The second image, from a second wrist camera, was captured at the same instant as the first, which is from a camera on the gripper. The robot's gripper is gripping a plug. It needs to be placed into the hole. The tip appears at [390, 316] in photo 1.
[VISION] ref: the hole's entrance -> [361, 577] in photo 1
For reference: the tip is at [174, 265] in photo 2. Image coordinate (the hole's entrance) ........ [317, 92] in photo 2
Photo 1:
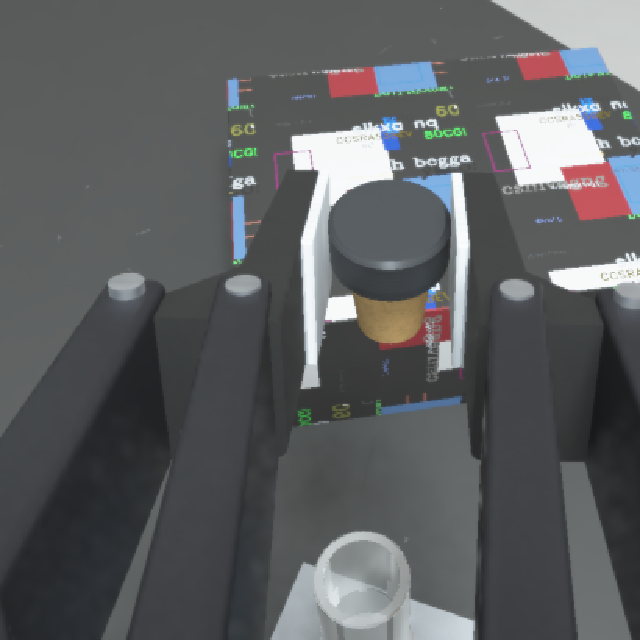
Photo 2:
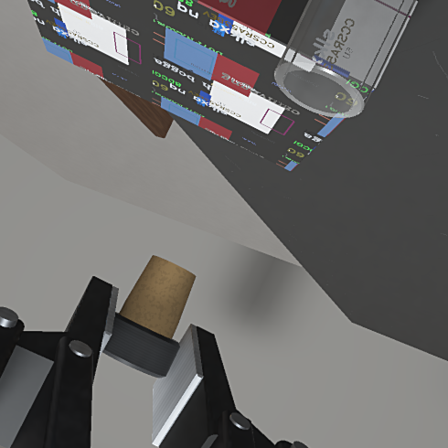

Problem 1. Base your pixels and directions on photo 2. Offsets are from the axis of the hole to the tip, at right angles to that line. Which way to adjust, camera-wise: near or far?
Near.
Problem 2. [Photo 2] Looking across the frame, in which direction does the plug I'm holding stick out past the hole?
To the left.
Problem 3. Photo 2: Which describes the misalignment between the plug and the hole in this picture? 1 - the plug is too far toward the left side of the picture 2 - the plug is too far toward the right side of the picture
1
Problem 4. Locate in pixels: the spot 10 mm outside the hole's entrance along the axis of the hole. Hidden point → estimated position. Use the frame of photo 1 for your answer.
[360, 557]
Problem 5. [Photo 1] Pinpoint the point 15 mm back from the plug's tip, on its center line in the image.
[390, 268]
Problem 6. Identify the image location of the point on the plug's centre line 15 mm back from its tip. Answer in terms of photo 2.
[150, 316]
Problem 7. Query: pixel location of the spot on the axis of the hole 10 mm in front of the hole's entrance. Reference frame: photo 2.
[296, 136]
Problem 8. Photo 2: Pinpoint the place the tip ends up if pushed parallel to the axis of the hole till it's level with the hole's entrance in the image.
[244, 120]
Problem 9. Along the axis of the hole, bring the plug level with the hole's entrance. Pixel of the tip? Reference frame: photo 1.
[391, 427]
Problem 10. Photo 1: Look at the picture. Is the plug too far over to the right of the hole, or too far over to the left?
right
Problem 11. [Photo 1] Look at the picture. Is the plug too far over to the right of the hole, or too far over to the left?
right
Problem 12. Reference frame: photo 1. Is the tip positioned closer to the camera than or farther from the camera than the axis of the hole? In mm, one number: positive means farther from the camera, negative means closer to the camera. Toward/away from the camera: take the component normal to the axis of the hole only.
34
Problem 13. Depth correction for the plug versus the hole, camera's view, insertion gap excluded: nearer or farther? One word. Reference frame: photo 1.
nearer
